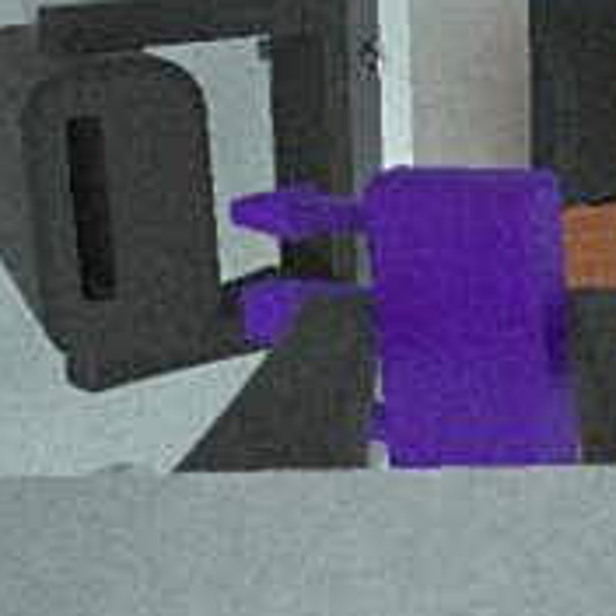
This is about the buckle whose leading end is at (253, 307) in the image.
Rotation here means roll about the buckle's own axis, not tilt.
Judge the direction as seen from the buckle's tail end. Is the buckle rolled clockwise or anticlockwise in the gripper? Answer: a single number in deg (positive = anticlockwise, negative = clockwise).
6
